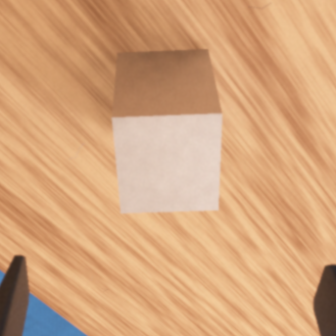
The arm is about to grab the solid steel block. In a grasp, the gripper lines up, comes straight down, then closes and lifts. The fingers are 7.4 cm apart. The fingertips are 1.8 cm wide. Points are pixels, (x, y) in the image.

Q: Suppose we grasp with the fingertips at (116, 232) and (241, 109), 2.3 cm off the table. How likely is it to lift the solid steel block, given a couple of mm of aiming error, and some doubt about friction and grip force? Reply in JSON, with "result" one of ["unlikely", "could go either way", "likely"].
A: {"result": "unlikely"}
